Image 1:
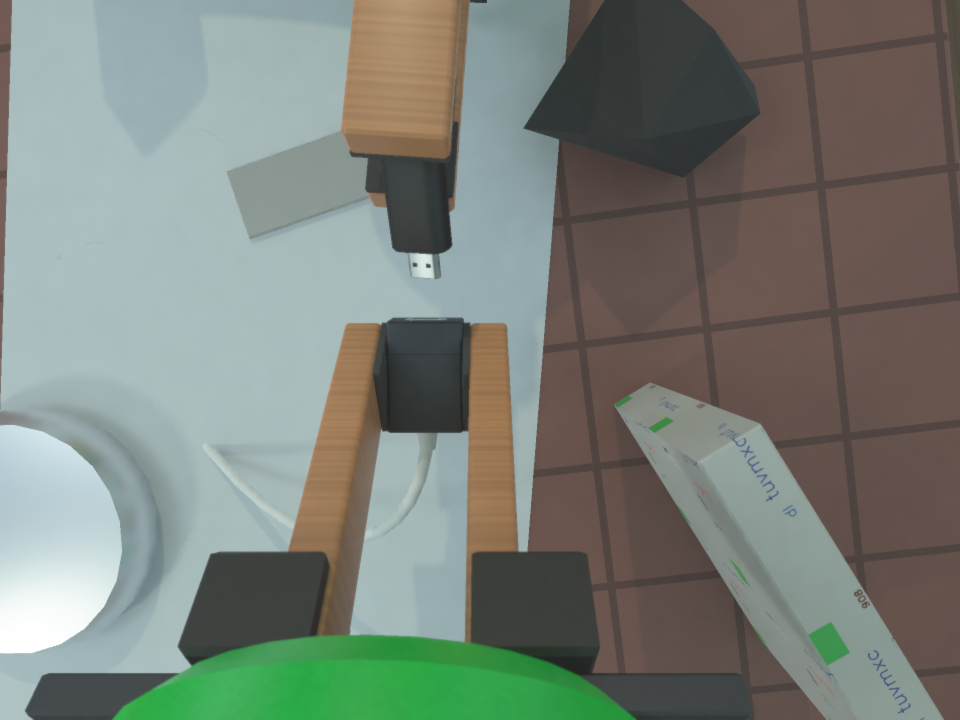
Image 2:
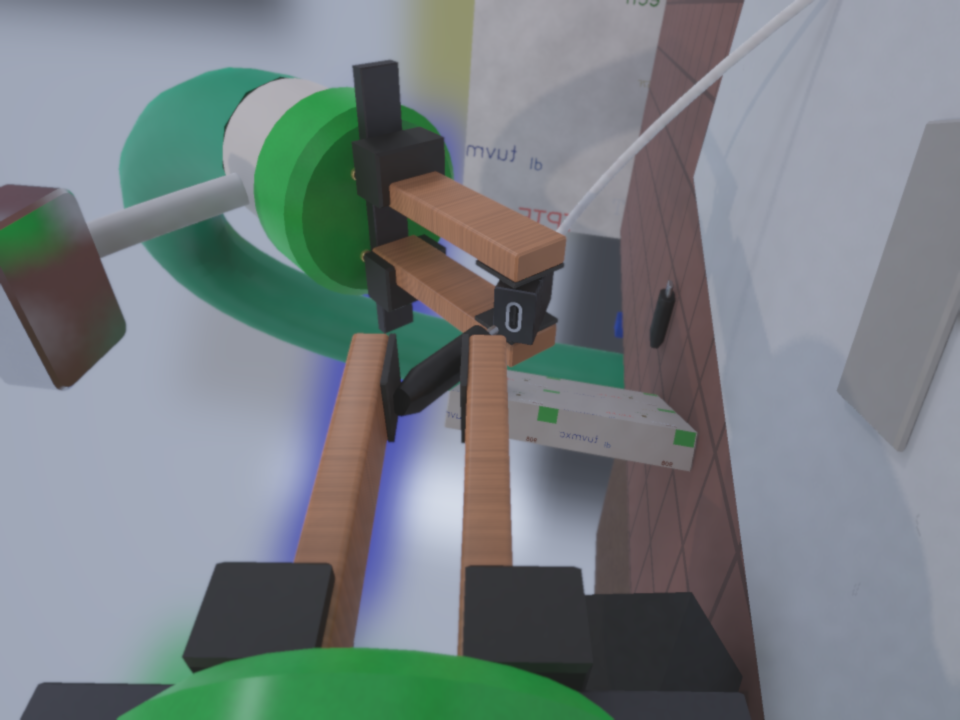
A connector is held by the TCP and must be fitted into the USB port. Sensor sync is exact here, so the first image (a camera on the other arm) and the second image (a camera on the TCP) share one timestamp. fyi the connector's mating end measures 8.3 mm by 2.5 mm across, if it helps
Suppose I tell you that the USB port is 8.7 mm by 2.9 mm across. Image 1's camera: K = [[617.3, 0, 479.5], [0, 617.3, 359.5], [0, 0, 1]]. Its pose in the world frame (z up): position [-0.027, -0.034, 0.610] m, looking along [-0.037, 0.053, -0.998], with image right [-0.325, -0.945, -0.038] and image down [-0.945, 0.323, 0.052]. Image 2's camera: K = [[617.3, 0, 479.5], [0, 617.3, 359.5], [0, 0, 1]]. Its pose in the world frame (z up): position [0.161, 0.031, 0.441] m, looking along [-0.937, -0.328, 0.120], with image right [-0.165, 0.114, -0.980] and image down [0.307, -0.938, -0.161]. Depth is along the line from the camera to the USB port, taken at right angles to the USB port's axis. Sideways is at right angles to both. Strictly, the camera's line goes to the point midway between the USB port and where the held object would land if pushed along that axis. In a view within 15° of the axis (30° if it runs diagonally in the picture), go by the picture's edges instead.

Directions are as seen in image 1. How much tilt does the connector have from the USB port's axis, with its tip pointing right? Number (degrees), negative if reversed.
5.5
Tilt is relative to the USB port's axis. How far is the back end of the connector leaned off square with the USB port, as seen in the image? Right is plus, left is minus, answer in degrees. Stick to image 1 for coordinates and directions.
-5.5°
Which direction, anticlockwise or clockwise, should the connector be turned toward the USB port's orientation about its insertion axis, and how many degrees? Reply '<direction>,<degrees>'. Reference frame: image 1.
anticlockwise,25.1
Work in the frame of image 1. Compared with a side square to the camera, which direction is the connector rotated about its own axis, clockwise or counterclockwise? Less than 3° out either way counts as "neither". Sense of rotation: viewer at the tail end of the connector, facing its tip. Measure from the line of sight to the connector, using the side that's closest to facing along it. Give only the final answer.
Clockwise
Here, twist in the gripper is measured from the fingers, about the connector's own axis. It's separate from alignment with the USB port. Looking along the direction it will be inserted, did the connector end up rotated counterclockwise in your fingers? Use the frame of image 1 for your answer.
No
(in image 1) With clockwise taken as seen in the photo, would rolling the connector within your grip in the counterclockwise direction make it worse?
No
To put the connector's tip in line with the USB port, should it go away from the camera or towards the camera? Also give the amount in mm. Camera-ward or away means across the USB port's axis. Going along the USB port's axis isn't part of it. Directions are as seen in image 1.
Away, 4.0 mm
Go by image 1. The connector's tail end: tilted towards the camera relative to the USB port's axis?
Yes
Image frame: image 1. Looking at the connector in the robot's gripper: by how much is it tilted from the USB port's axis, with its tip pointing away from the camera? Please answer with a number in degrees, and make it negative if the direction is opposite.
17.3
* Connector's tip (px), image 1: (425, 276)
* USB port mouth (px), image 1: (426, 319)
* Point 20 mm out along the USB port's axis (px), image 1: (425, 238)
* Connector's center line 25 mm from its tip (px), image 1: (413, 170)
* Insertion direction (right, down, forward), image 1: [0.00, 0.99, 0.16]
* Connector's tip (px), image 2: (491, 335)
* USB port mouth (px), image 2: (513, 317)
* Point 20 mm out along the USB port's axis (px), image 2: (495, 355)
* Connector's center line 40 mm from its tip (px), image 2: (399, 402)
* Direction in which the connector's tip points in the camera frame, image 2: [0.57, -0.44, 0.70]
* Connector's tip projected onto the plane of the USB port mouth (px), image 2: (501, 316)
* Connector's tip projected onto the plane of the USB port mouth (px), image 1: (426, 320)
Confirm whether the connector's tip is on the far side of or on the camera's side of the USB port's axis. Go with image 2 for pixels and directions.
Far side
